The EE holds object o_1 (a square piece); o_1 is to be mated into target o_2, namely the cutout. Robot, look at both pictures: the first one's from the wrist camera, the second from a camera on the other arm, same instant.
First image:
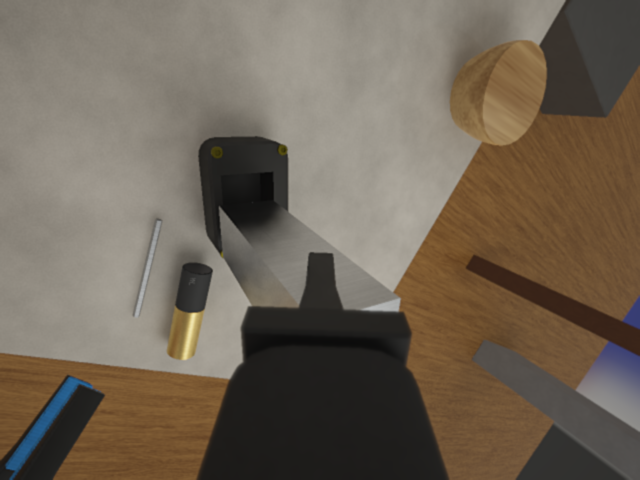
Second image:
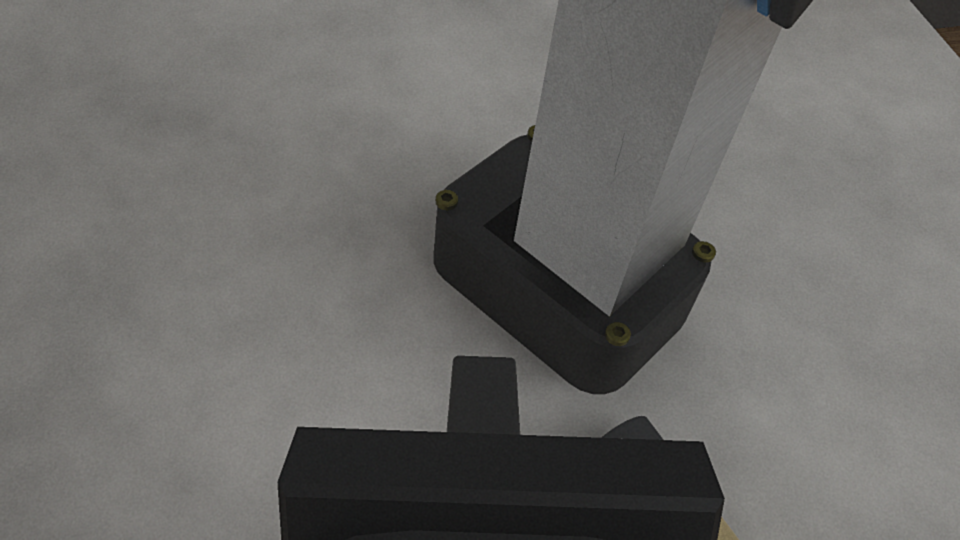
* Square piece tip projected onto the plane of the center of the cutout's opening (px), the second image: (592, 268)
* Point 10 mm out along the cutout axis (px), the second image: (570, 206)
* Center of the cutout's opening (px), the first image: (249, 199)
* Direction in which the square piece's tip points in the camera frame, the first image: [-0.47, -0.38, 0.80]
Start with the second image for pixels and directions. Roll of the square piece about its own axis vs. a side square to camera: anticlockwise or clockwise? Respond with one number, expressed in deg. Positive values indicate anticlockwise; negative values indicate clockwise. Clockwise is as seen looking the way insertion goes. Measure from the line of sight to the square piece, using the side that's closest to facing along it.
-25
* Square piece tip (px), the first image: (248, 228)
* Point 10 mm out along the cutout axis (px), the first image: (254, 204)
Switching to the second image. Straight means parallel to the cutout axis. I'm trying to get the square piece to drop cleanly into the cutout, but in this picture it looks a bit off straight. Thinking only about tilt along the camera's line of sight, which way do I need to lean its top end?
Away from the camera
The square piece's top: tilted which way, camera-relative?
Toward the camera.
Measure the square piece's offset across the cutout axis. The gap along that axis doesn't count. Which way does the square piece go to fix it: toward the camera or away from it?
Away from the camera, 11.9 mm.
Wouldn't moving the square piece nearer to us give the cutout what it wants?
No
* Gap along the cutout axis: 11.7 mm
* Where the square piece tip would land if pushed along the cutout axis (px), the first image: (242, 222)
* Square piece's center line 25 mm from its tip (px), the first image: (261, 243)
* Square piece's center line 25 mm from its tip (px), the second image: (618, 184)
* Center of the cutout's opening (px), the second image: (564, 228)
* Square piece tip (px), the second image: (600, 243)
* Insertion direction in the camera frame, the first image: [-0.49, -0.36, 0.79]
